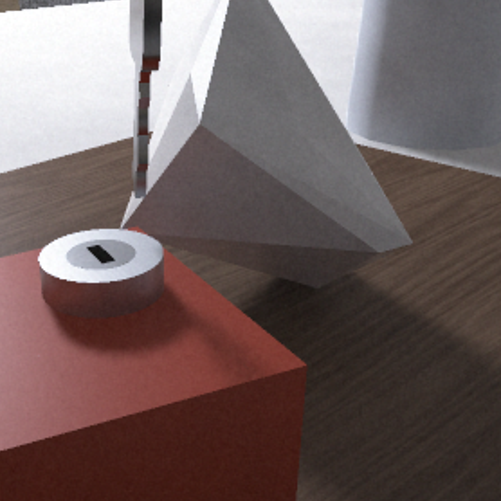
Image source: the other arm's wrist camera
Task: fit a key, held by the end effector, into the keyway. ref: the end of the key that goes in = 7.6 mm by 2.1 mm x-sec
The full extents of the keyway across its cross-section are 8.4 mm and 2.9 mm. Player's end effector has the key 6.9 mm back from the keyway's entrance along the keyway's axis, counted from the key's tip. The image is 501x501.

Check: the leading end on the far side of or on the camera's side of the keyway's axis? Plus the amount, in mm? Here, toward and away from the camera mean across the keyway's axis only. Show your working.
Leading end at (139, 195), keyway at (100, 254)
Gap along the axis ≈ 6.9 mm
Pushed straight in, it lands at (140, 227)
Its miss has a component of 24.8 px away from the camera
Scale that way ≈ 2.07 px/mm
Offset = 24.8 / 2.07 = 12.0 mm
So: 12.0 mm to the far side

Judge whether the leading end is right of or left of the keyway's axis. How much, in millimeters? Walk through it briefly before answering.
Leading end at (139, 195), keyway at (100, 254)
Gap along the axis ≈ 6.9 mm
Pushed straight in, it lands at (140, 227)
Its miss has a component of 41.3 px right
Scale that way ≈ 5.03 px/mm
Offset = 41.3 / 5.03 = 8.2 mm
So: 8.2 mm right

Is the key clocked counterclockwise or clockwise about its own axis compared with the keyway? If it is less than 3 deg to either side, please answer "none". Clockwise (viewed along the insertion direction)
Clockwise

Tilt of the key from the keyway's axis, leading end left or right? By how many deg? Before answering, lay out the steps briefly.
Leading end at (139, 195)
30 mm back along its center line: (143, 42)
If it were straight, that would be at (135, 42)
The difference has a component of 8.7 px right
At about 5.51 px/mm, that's 8.7 / 5.51 = 1.6 mm
Its back end leans asin(1.6 / 30) = 3° that way, so its leading end points left
So: 3 deg left
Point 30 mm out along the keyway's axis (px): (91, 100)
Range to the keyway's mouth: 16.9 cm
